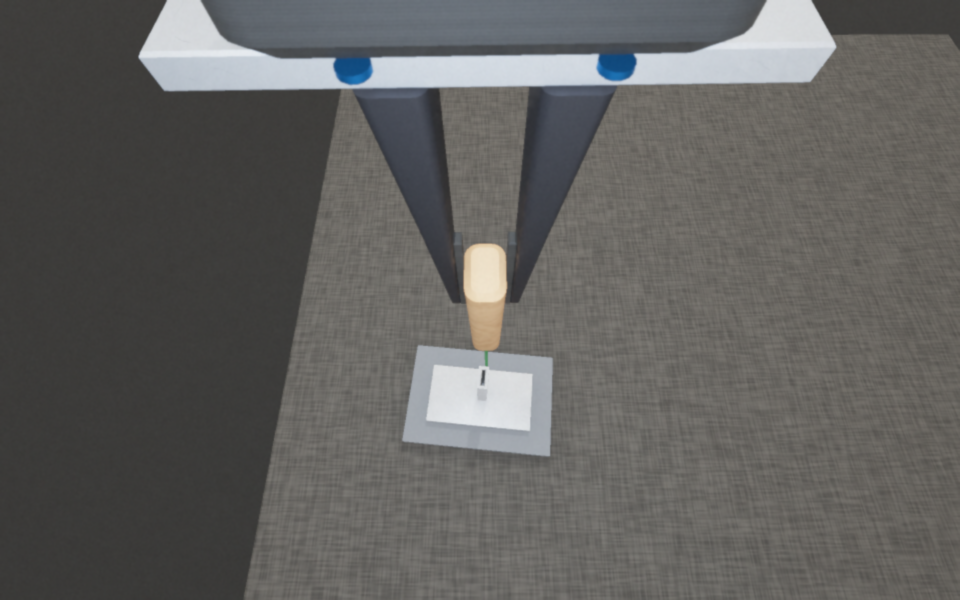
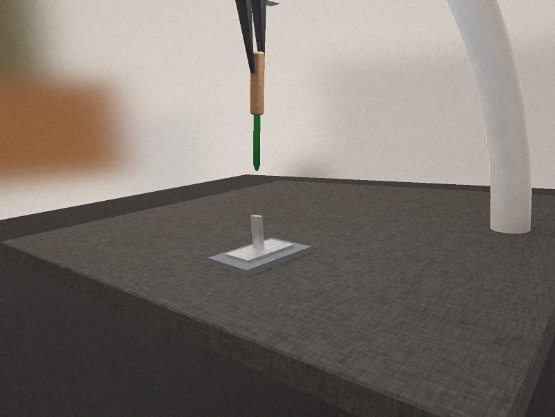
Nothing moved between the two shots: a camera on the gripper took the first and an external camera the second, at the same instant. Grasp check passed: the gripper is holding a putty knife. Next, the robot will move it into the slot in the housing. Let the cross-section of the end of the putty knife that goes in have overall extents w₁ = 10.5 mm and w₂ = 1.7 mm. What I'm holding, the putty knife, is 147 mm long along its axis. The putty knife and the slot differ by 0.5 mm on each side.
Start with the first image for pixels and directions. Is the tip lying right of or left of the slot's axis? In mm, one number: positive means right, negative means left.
1.6
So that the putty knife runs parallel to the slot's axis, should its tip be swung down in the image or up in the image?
Down
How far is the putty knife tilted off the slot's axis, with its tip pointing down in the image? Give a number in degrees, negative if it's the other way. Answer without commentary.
-7
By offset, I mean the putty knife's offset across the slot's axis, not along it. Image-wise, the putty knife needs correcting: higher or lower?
Higher
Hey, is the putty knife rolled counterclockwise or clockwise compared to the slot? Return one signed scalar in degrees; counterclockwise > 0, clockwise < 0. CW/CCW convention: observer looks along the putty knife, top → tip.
6
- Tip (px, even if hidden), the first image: (486, 359)
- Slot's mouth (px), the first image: (483, 377)
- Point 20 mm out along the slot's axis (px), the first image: (483, 370)
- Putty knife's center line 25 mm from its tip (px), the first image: (486, 351)
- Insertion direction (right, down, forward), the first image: [0.00, 0.41, 0.91]
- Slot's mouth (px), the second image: (256, 215)
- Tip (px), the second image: (256, 170)
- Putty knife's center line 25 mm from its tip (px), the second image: (256, 151)
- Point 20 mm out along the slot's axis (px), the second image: (255, 201)
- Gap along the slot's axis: 61.2 mm
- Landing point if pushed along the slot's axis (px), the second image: (259, 215)
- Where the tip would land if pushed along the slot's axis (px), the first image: (485, 383)
